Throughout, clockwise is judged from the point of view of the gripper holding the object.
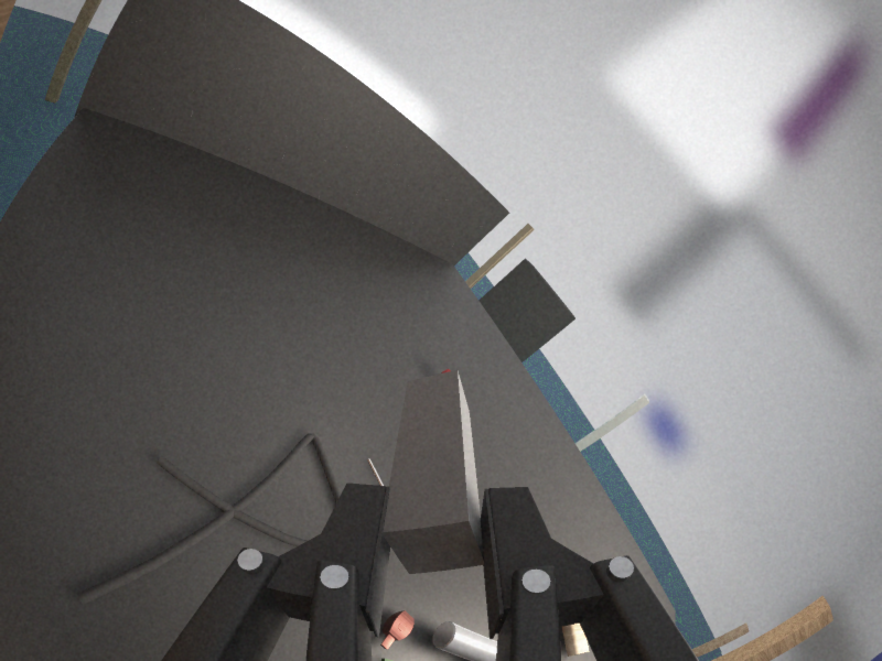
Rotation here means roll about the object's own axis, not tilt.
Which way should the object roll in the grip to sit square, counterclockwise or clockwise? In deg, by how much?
clockwise, 16°
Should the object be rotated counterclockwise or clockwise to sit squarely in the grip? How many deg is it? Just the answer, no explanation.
clockwise, 16°
